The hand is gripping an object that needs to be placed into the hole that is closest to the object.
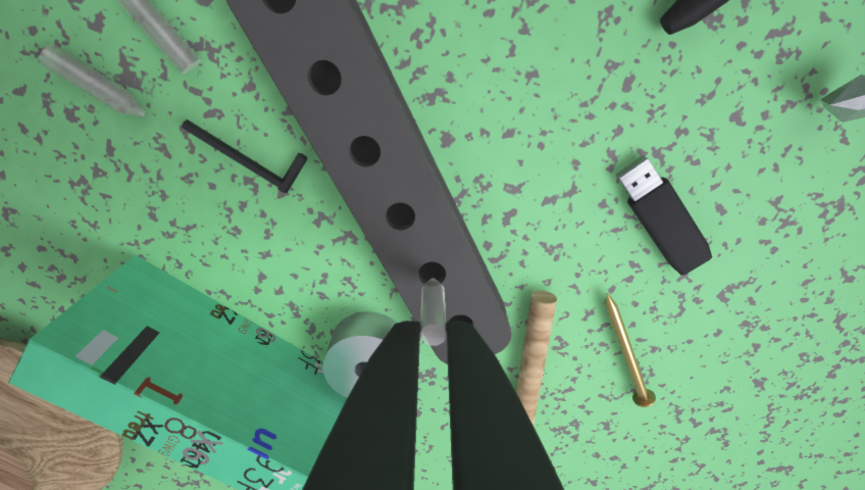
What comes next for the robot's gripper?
It's lined up and straight, so push it straight in.
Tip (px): (432, 280)
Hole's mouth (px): (432, 274)
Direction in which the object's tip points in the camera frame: [0.00, -0.43, 0.90]
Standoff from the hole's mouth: 3.4 mm
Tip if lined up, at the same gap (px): (432, 278)
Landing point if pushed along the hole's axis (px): (432, 276)
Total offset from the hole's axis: 0.8 mm
